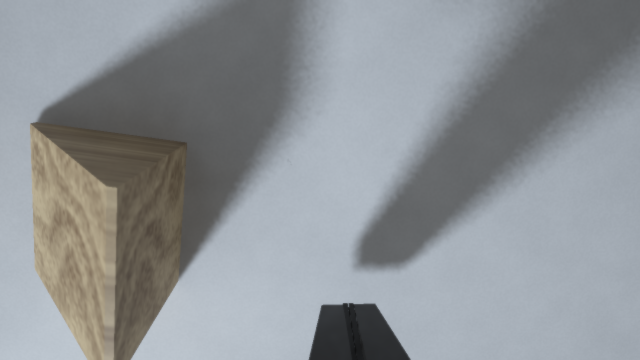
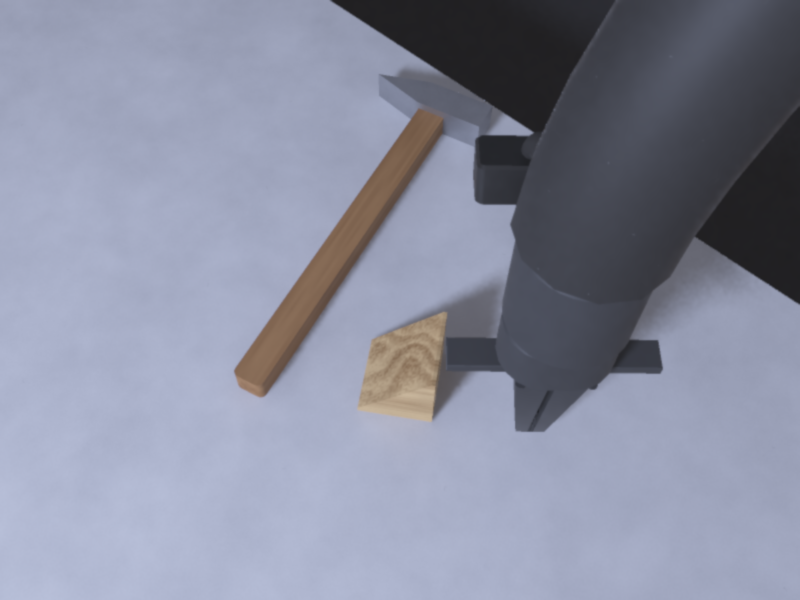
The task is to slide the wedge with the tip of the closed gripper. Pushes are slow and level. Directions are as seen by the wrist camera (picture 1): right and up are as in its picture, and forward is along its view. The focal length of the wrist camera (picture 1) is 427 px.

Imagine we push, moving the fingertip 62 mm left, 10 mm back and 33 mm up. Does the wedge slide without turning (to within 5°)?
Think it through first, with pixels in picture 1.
The push goes from (347, 314) to (131, 210).
In picture 1, it goes mostly left.
The center of mass is at (107, 228). Projected to the push's height, it's at (116, 221).
The push's line passes above the center of mass.
Pushing left, above the center of mass, turns it counterclockwise.
Answer: No
